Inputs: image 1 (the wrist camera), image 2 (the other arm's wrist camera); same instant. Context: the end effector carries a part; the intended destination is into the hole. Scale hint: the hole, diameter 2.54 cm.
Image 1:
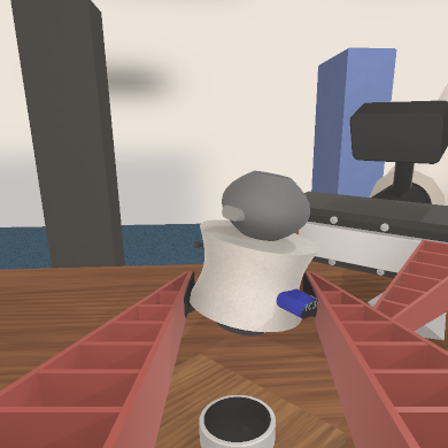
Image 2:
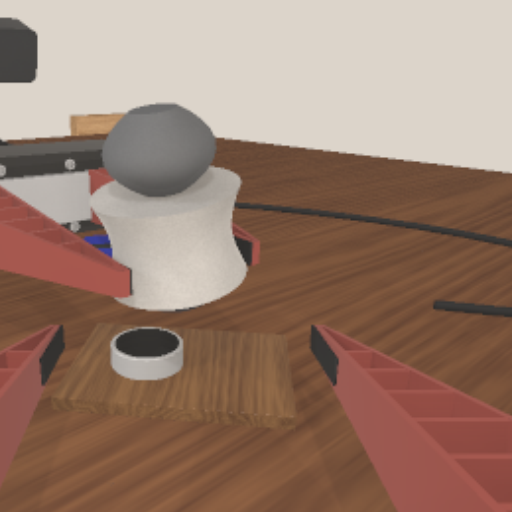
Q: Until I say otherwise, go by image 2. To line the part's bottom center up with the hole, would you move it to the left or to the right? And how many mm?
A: Left, 12 mm
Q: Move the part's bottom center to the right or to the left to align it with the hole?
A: Left
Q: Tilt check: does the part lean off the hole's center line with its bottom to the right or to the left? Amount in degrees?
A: Right, 8 degrees
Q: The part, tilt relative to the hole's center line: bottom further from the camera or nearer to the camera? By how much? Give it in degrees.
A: Further, 7 degrees
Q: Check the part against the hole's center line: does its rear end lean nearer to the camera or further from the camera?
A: Nearer
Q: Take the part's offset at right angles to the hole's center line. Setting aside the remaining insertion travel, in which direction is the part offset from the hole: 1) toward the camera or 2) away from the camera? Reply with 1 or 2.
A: 1
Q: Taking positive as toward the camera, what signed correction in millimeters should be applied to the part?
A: -20 mm
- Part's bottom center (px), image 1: (241, 321)
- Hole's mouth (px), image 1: (237, 417)
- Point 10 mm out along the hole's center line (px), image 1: (237, 395)
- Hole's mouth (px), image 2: (147, 342)
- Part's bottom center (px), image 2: (179, 294)
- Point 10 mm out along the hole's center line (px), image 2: (146, 319)
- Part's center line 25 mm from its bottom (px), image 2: (169, 225)
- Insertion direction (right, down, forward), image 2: [-0.01, 0.91, 0.41]
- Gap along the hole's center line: 29 mm
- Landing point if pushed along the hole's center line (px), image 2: (178, 367)
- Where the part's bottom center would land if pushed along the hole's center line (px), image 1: (241, 381)
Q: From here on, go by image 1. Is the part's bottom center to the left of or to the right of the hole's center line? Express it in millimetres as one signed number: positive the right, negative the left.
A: 2
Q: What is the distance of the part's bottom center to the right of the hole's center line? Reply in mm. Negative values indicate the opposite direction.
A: 2
